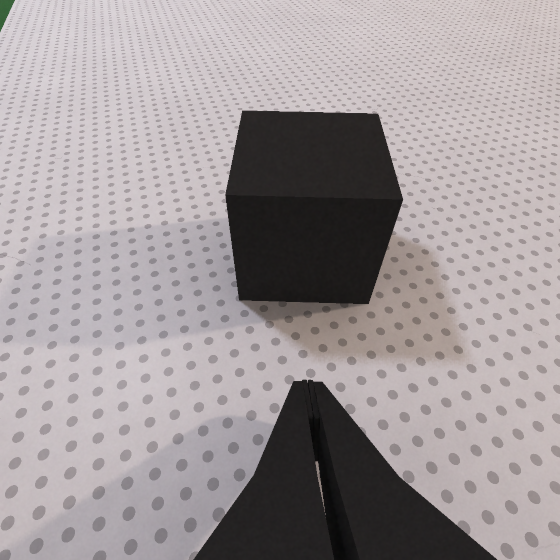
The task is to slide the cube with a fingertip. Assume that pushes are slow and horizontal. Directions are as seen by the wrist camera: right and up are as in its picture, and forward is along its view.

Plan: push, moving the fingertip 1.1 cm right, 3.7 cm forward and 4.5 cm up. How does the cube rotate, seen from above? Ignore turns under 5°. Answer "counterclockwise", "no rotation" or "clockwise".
counterclockwise

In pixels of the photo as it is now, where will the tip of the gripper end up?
[325, 272]
